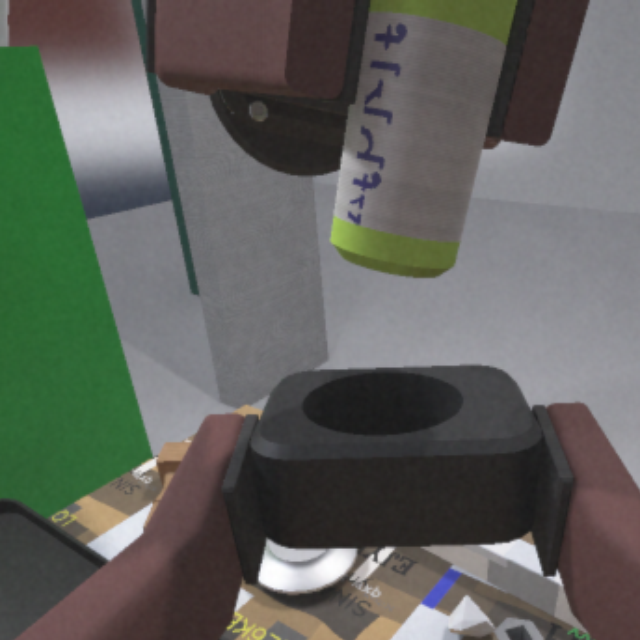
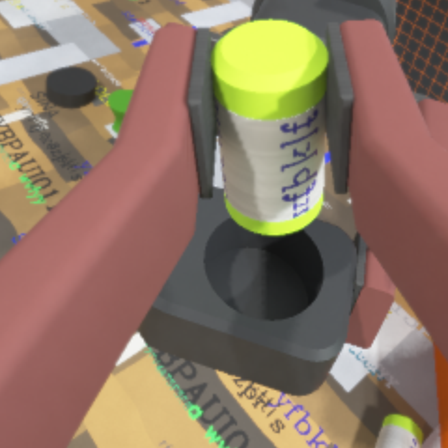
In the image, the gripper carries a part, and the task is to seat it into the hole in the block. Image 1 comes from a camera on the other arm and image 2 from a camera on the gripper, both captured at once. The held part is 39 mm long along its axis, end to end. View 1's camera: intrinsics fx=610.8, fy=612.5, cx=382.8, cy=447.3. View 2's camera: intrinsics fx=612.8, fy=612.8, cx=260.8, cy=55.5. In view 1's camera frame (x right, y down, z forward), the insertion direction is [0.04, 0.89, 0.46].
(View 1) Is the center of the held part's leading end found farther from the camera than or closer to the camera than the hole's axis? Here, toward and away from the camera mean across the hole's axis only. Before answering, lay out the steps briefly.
View 1: leading end at x=390, y=264, hole at x=382, y=400
View 2: leading end at x=273, y=201, hole at x=264, y=261
Let g be the gap along the axis, d the offset away from view 1's camera, and s the offset to the right in view 1
s ≈ 2.2 mm
In view 1 it looks 21.6 mm out along the axis: 0.92 g + 0.39 d = 21.6
In view 2 it looks 11.9 mm out along the axis: 0.57 g - 0.82 d - 0.05 s = 11.9
Solving: g = 22.9 mm, d = 1.3 mm
So: farther
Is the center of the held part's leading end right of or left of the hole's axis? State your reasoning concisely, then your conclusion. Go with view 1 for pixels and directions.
Leading end at x=390, y=264, hole at x=382, y=400
Gap along the axis ≈ 23.0 mm
Pushed straight in, it lands at x=394, y=396
Its miss has a component of 12.2 px right
Scale that way ≈ 5.64 px/mm
Offset = 12.2 / 5.64 = 2.2 mm
So: right
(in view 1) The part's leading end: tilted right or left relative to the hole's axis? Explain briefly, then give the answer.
Leading end at x=390, y=264
30 mm back along its center line: x=431, y=46
If it were straight, that would be at x=383, y=41
The difference has a component of 48.0 px right
At about 7.2 px/mm, that's 48.0 / 7.2 = 6.7 mm
Its back end leans asin(6.7 / 30) = 13° that way, so its leading end points left
So: left
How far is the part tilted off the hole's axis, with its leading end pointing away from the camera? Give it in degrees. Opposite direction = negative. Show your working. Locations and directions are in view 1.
If it were straight, the part would be seen about 79° from end-on
It's seen about 80° from end-on
Its back end leans 80 - 79 = 1° farther from the camera, so its leading end points closer to the camera
So: -1
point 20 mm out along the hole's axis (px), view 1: x=377, y=285
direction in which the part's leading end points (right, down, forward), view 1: [-0.19, 0.88, 0.44]
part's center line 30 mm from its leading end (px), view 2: x=270, y=88
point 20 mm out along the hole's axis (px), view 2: x=282, y=208
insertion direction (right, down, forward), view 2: [-0.18, 0.77, 0.61]
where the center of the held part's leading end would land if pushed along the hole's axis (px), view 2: x=254, y=263
